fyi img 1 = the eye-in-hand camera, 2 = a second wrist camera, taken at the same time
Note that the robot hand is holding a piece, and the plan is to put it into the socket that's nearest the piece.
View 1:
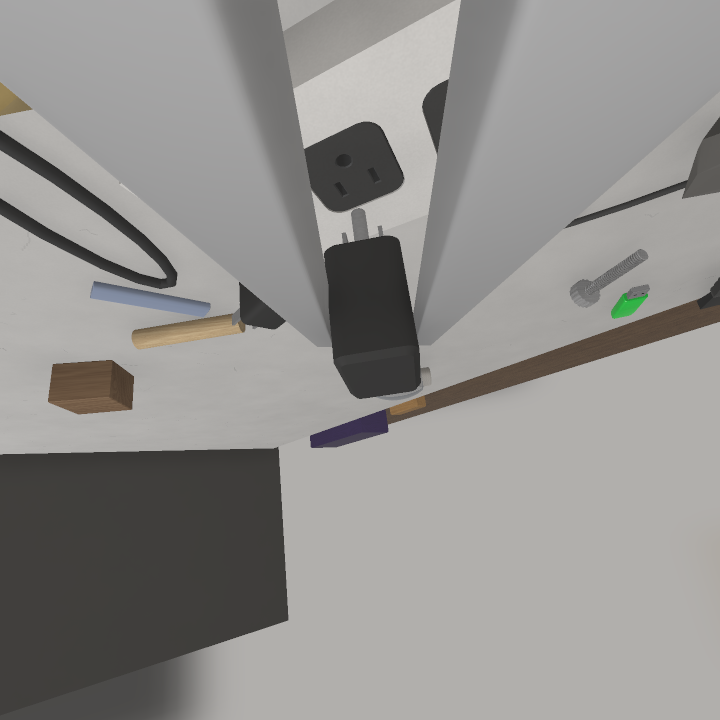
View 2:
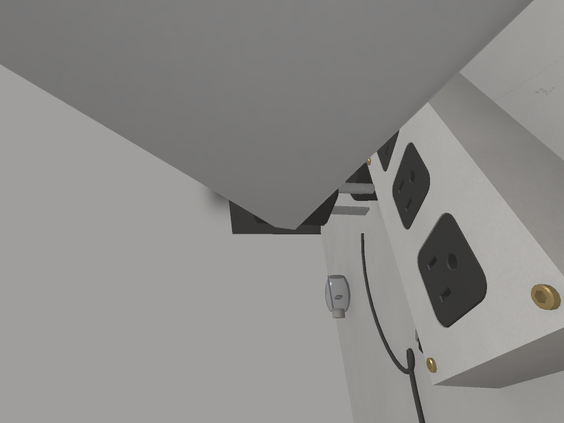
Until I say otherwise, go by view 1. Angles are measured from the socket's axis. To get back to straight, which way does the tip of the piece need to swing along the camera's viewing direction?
Toward the camera
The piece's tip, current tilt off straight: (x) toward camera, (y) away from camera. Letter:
y
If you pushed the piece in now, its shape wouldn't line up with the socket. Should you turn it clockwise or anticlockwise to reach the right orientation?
Turn it anticlockwise.
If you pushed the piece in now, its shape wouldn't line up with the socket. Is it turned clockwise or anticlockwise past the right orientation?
It's turned clockwise past it.
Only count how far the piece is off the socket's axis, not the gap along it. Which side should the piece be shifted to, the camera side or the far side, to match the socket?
The camera side, 7 mm.
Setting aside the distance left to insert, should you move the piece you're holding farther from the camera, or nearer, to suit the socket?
Nearer
